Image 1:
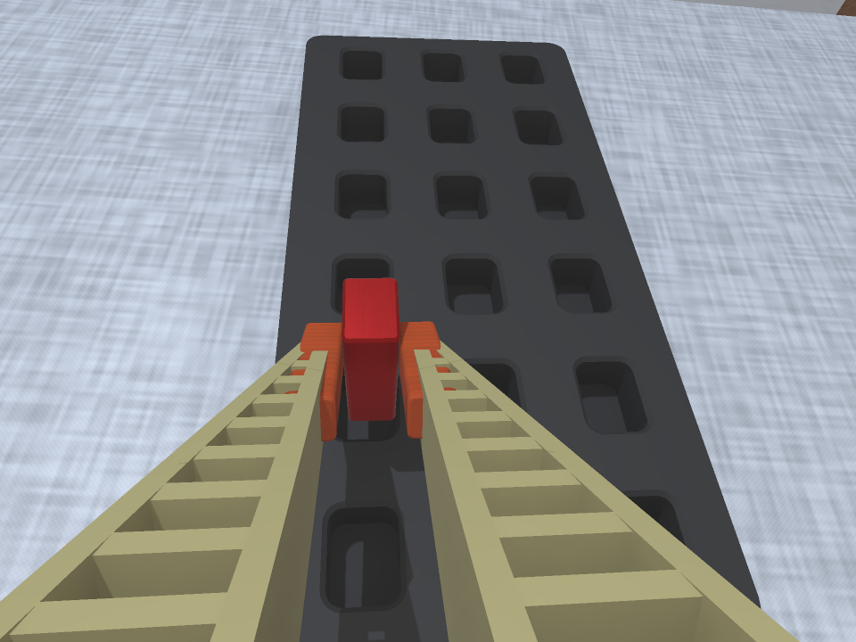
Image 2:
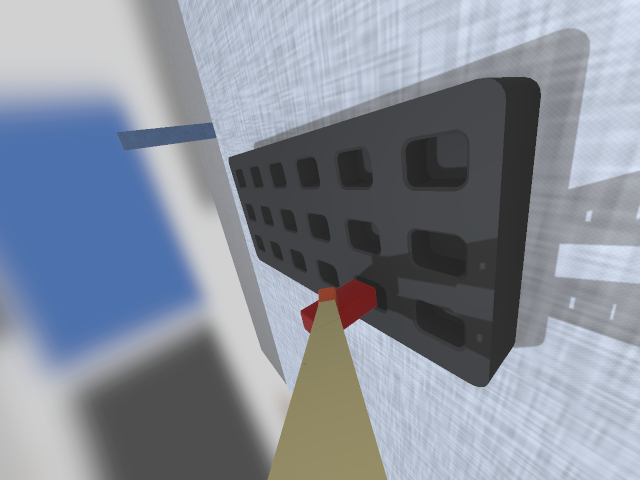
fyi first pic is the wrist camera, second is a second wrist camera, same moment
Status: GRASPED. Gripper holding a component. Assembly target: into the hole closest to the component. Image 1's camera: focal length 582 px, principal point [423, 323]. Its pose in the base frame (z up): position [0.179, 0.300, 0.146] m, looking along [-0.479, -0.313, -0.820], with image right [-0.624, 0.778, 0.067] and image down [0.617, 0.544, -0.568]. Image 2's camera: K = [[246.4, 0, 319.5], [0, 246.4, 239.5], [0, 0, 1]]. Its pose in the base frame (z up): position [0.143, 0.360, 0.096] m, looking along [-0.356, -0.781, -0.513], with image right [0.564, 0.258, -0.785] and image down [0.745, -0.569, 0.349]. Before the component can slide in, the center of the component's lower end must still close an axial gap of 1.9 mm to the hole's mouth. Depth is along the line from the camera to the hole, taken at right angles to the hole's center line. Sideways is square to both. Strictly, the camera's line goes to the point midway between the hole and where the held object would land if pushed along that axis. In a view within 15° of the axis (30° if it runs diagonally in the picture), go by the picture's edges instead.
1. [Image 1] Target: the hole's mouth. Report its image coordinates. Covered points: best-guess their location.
[363, 399]
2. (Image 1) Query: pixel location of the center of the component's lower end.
[371, 392]
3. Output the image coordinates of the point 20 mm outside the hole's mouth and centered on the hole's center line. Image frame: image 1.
[361, 353]
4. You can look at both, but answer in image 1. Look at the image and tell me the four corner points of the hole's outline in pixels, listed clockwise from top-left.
[332, 364], [393, 363], [396, 436], [330, 438]
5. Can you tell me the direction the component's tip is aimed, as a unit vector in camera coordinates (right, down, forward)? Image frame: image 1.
[-0.07, 0.57, 0.82]
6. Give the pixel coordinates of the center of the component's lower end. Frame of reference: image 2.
[365, 291]
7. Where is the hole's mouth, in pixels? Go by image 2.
[369, 293]
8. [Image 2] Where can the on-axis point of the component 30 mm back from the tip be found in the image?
[316, 323]
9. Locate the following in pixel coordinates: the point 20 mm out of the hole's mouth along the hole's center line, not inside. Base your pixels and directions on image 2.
[339, 314]
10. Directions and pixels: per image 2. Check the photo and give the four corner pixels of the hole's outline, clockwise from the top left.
[354, 275], [383, 287], [386, 313], [357, 299]
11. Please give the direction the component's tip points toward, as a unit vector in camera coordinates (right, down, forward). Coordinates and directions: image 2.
[0.79, -0.35, 0.51]
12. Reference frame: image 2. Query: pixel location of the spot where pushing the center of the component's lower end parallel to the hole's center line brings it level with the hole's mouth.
[368, 289]
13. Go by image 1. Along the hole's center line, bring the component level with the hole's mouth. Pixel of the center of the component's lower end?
[371, 396]
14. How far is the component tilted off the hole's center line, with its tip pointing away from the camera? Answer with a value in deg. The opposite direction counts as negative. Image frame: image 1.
-0.2
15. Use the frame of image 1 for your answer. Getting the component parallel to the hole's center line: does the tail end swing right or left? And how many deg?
0.0°
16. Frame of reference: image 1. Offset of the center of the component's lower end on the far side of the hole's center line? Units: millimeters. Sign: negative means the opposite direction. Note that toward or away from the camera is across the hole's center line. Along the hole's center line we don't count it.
0.6
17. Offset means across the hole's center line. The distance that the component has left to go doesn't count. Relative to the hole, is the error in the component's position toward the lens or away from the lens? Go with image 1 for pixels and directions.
Away from the lens
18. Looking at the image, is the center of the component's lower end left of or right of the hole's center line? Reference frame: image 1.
right
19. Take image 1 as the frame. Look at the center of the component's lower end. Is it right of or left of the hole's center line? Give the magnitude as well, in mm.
right, 2.0 mm
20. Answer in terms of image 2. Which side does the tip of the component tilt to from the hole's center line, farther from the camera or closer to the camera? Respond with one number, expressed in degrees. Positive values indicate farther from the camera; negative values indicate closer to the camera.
-0.1
